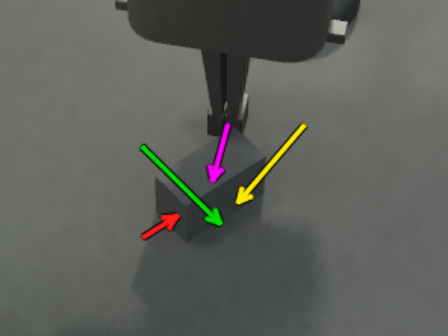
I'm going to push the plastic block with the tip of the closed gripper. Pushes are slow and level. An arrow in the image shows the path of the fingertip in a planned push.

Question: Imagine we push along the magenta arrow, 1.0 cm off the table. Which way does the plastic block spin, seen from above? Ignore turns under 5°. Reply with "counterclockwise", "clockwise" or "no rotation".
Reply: clockwise
